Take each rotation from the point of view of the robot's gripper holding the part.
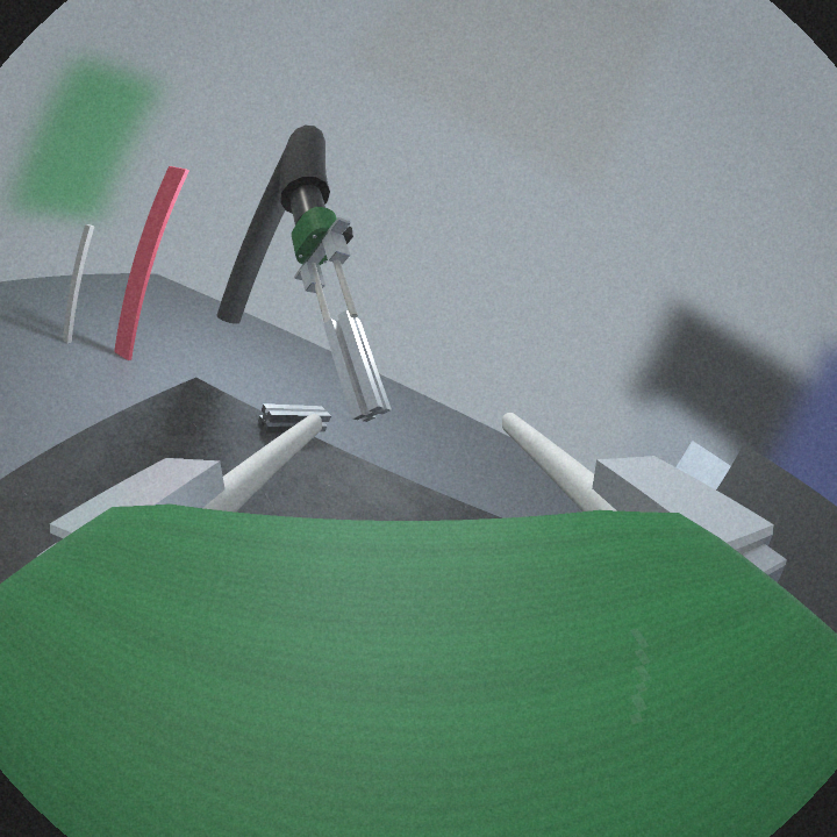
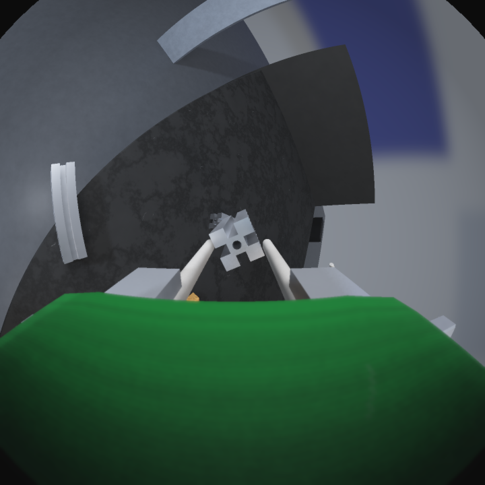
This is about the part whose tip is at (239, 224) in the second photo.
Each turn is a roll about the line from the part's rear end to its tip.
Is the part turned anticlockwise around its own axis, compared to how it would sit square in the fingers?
yes
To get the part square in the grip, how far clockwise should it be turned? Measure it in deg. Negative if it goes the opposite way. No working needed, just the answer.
+23
